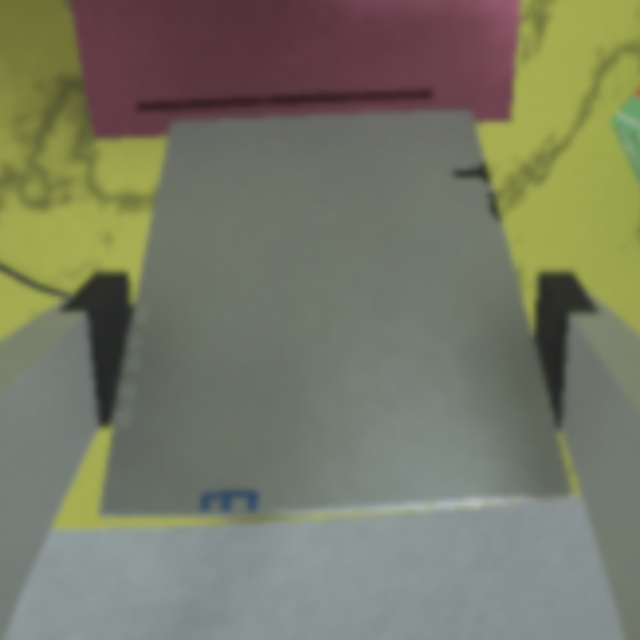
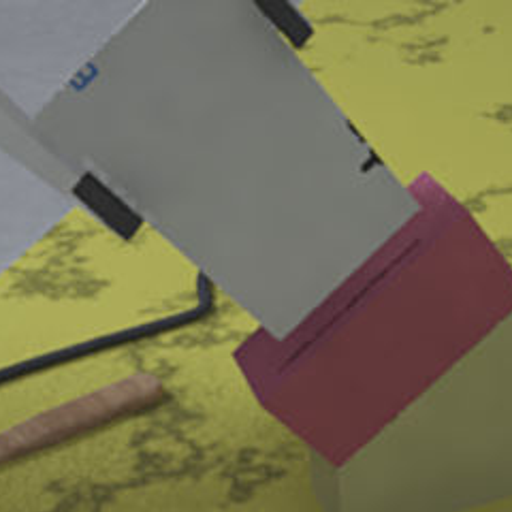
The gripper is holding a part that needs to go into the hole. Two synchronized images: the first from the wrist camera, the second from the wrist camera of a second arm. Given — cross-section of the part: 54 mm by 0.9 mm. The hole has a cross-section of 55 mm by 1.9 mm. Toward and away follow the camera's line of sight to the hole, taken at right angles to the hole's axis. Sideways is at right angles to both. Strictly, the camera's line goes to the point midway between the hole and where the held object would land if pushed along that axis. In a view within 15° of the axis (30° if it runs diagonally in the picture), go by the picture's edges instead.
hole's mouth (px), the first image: x=283, y=100
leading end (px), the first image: x=321, y=116
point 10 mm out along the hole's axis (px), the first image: x=283, y=129
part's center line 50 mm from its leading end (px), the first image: x=327, y=301
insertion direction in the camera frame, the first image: [-0.07, -0.60, 0.80]
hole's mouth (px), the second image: x=346, y=306
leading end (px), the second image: x=349, y=274
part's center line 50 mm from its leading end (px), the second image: x=227, y=147
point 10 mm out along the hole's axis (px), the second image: x=325, y=285
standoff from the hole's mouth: 6.8 mm
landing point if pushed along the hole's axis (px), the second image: x=363, y=289
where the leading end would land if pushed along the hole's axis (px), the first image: x=320, y=97

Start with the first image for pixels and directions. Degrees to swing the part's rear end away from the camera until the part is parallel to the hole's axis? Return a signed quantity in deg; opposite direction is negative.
+1

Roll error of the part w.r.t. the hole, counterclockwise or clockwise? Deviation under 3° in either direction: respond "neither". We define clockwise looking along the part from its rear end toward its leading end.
neither
